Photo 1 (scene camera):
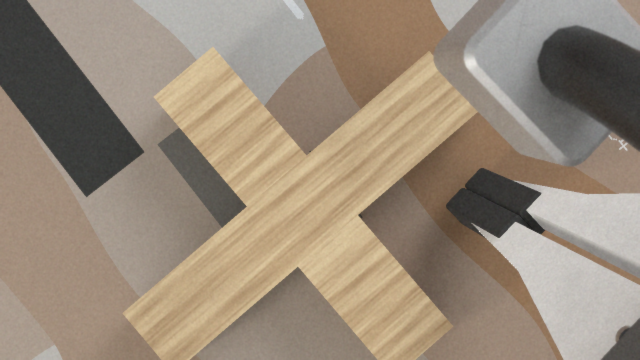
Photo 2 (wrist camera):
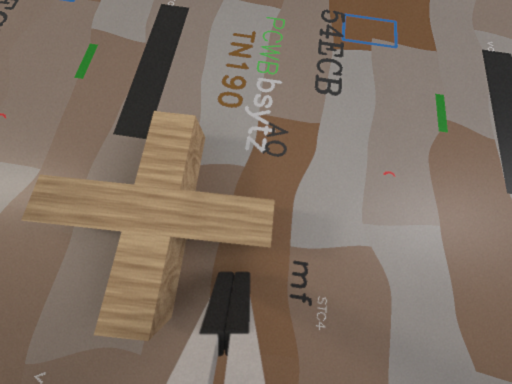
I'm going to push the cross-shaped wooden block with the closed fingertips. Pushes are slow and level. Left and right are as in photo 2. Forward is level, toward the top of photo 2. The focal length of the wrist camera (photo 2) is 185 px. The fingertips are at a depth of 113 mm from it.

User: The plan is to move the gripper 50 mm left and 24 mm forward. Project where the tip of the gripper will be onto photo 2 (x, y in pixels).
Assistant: [156, 240]

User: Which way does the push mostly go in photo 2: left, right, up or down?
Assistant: left

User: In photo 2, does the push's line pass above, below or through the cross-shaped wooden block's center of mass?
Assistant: Below it

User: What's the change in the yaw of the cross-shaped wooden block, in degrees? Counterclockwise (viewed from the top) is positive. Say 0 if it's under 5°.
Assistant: -18

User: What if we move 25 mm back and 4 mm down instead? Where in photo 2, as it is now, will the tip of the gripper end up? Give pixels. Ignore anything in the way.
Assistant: [233, 322]

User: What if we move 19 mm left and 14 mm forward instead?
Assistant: [204, 255]
